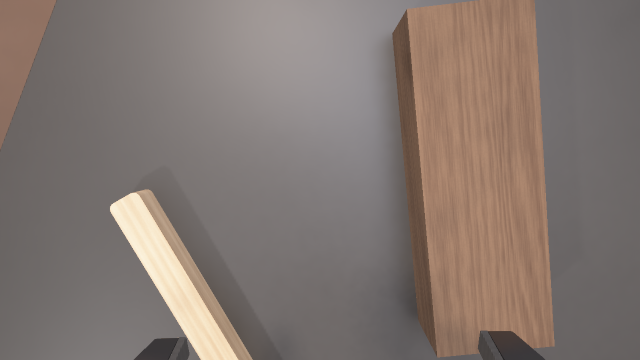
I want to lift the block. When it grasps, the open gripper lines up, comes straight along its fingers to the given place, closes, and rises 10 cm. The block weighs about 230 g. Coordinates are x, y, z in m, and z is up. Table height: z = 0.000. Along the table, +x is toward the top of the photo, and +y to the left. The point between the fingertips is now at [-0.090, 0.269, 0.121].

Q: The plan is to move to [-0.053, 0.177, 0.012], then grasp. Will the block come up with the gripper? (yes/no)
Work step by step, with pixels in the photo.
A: Open fingertips: [424, 176] and [571, 172]
Their height above the table: 0.012 m
Way in: a finger hits the block at [436, 202].
Answer: no
